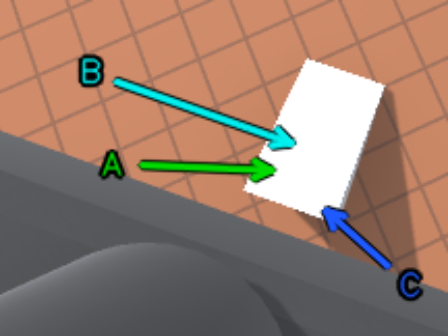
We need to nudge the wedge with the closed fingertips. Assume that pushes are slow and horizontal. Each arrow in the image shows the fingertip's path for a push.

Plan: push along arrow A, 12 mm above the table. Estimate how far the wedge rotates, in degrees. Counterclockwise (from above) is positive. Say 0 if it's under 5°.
9

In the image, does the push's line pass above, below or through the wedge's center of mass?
Below it

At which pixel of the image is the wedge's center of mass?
(315, 150)

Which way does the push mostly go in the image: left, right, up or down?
right

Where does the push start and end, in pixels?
From (142, 165) to (270, 170)
